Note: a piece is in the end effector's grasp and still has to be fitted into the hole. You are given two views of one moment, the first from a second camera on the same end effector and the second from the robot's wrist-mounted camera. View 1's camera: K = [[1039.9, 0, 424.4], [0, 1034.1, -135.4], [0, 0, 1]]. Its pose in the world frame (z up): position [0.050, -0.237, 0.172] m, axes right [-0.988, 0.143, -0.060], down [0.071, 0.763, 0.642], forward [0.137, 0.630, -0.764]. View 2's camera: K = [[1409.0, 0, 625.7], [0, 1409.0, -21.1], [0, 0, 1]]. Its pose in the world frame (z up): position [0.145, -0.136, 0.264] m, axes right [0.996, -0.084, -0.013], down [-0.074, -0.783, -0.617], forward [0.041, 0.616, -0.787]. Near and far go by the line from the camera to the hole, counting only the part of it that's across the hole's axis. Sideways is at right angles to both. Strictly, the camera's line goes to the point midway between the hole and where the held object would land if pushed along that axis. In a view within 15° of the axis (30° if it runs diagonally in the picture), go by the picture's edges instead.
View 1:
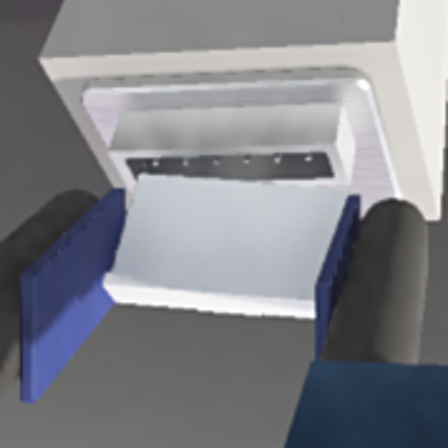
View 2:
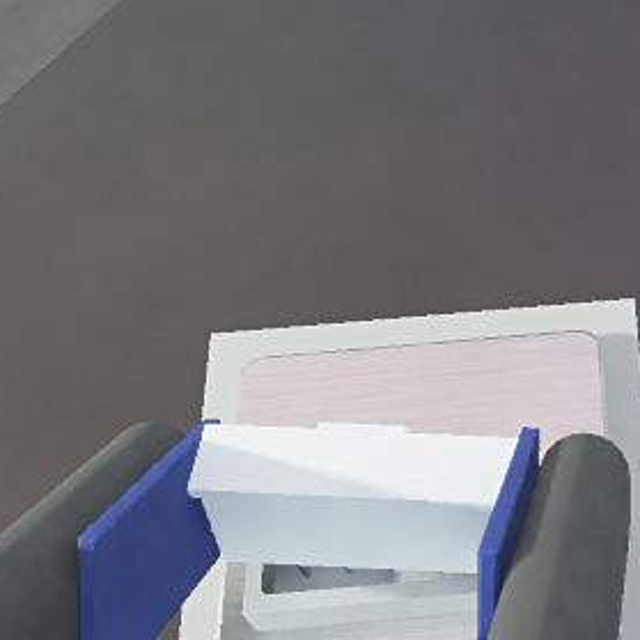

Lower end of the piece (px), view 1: (246, 189)
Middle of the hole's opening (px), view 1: (229, 168)
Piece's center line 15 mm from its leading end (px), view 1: (229, 271)
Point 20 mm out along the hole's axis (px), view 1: (206, 268)
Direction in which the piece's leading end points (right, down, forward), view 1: [0.08, -0.76, 0.64]
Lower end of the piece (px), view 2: (371, 538)
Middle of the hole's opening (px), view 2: (405, 548)
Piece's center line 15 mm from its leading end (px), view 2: (360, 483)
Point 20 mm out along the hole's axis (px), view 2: (383, 502)
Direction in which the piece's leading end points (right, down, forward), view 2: [-0.02, 0.74, 0.67]
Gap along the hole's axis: 4.4 mm
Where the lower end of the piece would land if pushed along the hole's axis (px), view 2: (376, 548)
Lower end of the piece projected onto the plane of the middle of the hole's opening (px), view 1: (250, 169)

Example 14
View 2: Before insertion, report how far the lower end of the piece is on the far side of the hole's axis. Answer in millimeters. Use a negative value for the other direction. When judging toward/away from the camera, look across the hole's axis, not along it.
2.2

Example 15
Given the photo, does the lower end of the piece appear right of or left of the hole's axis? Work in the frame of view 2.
Left

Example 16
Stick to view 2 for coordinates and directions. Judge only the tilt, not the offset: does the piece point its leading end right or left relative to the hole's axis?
Left

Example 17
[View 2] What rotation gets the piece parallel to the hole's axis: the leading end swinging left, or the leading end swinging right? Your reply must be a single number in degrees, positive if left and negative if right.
-7

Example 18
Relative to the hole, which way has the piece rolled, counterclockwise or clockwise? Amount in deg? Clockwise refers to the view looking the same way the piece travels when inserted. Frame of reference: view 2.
7 degrees clockwise

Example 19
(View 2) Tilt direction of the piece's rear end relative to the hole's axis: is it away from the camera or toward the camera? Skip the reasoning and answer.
Away

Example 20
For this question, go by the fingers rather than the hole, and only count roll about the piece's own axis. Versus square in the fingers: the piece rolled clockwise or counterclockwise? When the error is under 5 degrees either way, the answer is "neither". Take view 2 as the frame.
neither
